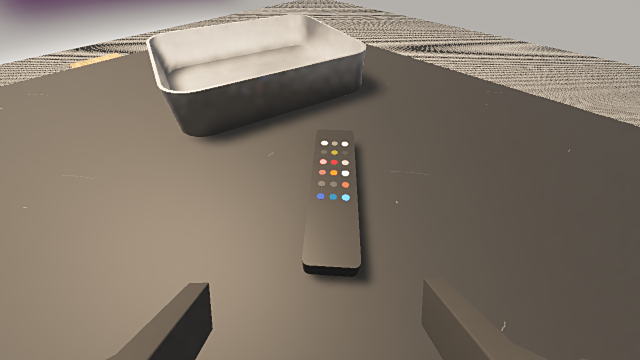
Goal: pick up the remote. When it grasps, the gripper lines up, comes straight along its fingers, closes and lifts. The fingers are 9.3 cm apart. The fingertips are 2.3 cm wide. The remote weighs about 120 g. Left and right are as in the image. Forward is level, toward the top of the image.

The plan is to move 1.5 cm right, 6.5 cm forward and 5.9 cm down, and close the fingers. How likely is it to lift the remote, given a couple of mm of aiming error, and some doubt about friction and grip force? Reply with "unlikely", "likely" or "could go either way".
could go either way

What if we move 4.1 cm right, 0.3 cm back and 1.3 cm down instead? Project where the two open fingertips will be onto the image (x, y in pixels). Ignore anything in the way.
[306, 321] and [501, 316]

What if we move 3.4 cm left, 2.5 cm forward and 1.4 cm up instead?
[144, 238] and [344, 234]
